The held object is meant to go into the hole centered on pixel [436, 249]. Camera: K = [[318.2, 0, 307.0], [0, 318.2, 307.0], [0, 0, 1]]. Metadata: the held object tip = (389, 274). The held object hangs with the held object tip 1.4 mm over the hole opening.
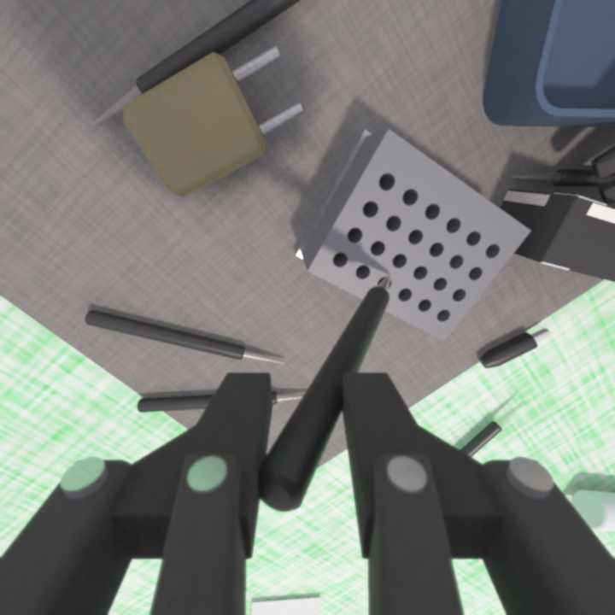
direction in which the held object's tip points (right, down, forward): [0.38, -0.39, 0.84]
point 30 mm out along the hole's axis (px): (480, 272)
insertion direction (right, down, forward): [-0.11, -0.40, 0.91]
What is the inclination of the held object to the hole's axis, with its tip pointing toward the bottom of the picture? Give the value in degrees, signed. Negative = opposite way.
-1
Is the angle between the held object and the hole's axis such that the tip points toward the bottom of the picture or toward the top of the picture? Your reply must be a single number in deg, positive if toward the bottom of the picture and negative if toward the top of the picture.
-1
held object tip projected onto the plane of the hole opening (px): (388, 273)
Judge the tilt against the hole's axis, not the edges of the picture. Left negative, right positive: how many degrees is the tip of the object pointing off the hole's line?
28°
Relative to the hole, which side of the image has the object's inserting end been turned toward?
Right
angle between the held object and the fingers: 22°
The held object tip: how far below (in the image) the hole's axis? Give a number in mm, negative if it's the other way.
9.6
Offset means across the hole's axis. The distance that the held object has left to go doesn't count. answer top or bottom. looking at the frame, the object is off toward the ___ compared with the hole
bottom
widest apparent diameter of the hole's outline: 16 px
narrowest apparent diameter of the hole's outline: 13 px
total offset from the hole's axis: 21.4 mm
